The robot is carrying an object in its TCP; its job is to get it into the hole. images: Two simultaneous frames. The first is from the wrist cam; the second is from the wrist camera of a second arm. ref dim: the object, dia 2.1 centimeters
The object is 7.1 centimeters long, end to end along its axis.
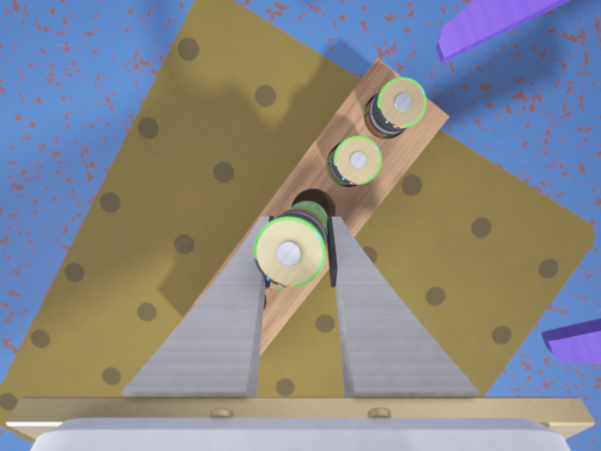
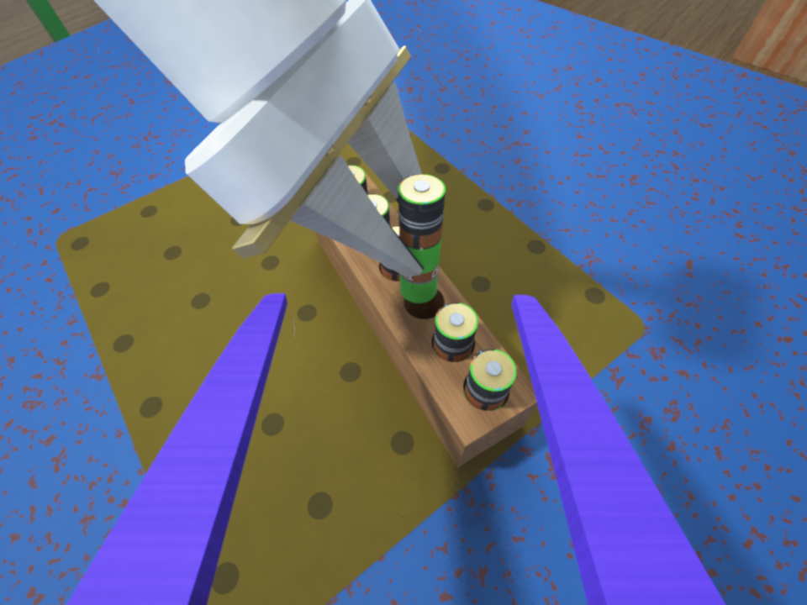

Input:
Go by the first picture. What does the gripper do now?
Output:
Swing the object's rear end 5 deg right, pivoting on its tip. Shift the object 3.3 mm right and 4.8 mm up in the image. Then slide it straight in.
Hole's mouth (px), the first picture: [313, 211]
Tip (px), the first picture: [307, 221]
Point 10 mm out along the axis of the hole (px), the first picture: [314, 212]
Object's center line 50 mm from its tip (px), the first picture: [296, 240]
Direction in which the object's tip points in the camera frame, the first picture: [0.10, -0.14, 0.99]
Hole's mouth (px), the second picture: [424, 301]
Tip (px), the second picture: [418, 288]
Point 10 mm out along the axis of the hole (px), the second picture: [424, 292]
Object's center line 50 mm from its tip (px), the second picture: [420, 222]
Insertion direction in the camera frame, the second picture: [0.03, 0.53, 0.85]
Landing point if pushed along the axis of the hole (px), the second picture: [418, 294]
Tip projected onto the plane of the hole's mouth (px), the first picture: [306, 220]

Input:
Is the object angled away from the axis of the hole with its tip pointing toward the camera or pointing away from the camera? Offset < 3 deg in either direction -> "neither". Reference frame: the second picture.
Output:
Toward

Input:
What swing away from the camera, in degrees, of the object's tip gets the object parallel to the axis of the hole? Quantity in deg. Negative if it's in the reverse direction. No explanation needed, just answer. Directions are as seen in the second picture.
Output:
+5
